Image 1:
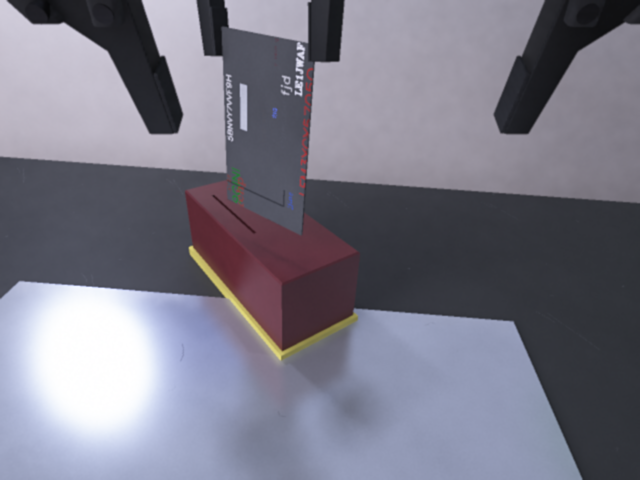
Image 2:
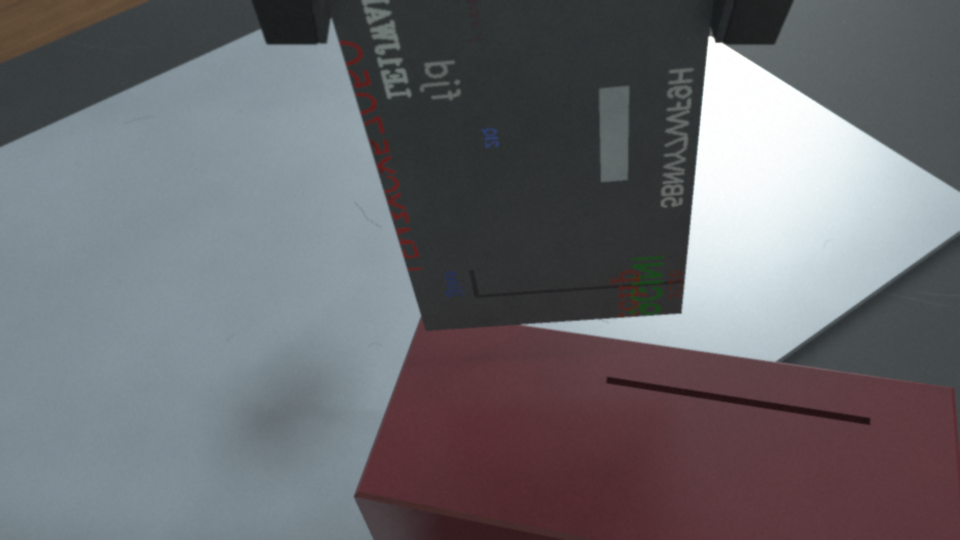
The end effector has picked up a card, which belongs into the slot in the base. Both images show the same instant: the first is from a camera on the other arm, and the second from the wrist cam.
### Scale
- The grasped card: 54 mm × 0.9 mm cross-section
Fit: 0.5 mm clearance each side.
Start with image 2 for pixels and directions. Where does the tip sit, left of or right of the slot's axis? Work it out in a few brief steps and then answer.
Tip at x=551, y=321, slot at x=733, y=400
Gap along the axis ≈ 17.1 mm
Pushed straight in, it lands at x=555, y=366
Its miss has a component of 179.9 px left
Scale that way ≈ 4.62 px/mm
Offset = 179.9 / 4.62 = 38.9 mm
=> left
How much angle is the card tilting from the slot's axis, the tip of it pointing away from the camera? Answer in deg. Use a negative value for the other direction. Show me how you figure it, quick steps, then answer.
If it were straight, the card would be seen about 37° from end-on
It's seen about 34° from end-on
Its top leans 37 - 34 = 3° towards the camera, so its tip points away from the camera
=> 3
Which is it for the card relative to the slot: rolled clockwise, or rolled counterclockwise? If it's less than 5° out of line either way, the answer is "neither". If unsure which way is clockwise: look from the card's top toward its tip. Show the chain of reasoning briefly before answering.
Across its tip, its midline runs from x=432, y=329 to x=674, y=313
Matched to the slot, that would run from x=436, y=304 to x=674, y=339
So it's rolled about 15° counterclockwise
=> counterclockwise
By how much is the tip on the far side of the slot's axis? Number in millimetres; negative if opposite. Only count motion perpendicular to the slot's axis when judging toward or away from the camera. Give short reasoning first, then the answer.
Image 2: tip at x=551, y=321, slot at x=733, y=400
Image 1: tip at x=262, y=216, slot at x=232, y=212
Let g be the gap along the axis, d the offset away from image 2's camera, and s the offset to the right in image 2
s ≈ -38.9 mm
In image 2 it looks 7.8 mm out along the axis: 0.54 g + 0.83 d + 0.15 s = 7.8
In image 1 it looks -2.8 mm out along the axis: 0.87 g - 0.25 d + 0.42 s = -2.8
Solving: g = 17.1 mm, d = 5.3 mm
=> 5.3
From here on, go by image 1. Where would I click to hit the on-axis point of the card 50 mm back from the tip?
x=264, y=120
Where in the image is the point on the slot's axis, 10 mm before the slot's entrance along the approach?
x=231, y=198
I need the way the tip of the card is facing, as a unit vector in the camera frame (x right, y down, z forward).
[-0.08, 0.85, 0.52]
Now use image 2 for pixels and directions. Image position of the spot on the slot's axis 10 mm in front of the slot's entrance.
x=739, y=374
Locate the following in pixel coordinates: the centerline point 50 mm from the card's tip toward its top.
x=535, y=154
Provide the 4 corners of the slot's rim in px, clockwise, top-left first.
x=609, y=376, x=867, y=417, x=868, y=425, x=607, y=383
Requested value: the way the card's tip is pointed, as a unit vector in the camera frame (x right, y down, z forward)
[0.12, 0.60, 0.79]
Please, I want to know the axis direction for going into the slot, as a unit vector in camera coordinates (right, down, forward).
[0.11, 0.64, 0.76]
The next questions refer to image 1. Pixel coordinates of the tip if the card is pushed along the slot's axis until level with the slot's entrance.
x=263, y=243
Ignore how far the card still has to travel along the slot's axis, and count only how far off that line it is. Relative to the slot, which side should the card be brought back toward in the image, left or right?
Left
